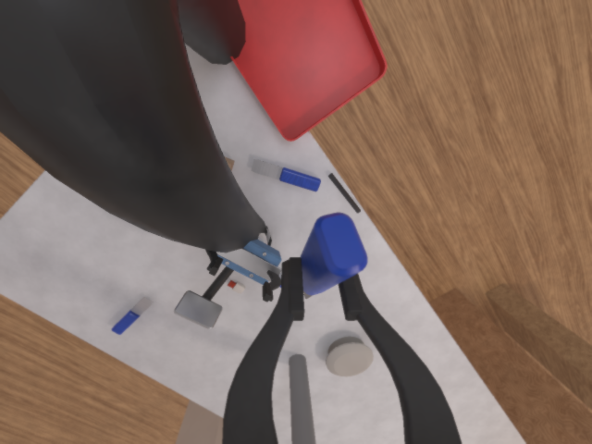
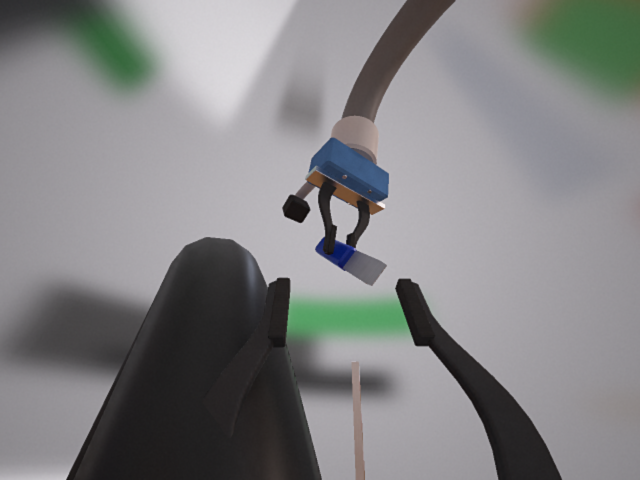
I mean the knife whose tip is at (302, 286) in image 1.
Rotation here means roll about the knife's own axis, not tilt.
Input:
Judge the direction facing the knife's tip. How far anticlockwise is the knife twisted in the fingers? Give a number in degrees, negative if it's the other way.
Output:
-16
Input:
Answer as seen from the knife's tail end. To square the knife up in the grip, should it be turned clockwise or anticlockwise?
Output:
Clockwise
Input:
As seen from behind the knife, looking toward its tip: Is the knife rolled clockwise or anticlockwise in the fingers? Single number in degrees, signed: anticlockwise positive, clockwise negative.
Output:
16
